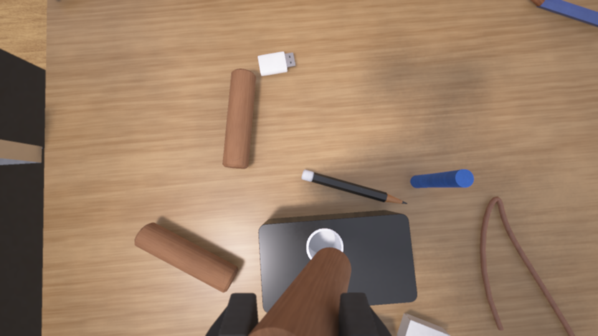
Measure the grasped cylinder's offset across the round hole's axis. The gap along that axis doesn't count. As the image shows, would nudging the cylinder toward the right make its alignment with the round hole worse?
No
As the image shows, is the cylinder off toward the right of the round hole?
No
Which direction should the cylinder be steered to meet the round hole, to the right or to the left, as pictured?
It should be steered to the right.
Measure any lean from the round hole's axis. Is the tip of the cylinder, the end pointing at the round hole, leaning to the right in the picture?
Yes
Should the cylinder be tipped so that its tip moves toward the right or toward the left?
Its tip should move toward the left.
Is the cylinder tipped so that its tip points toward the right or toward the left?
Its tip points toward the right.
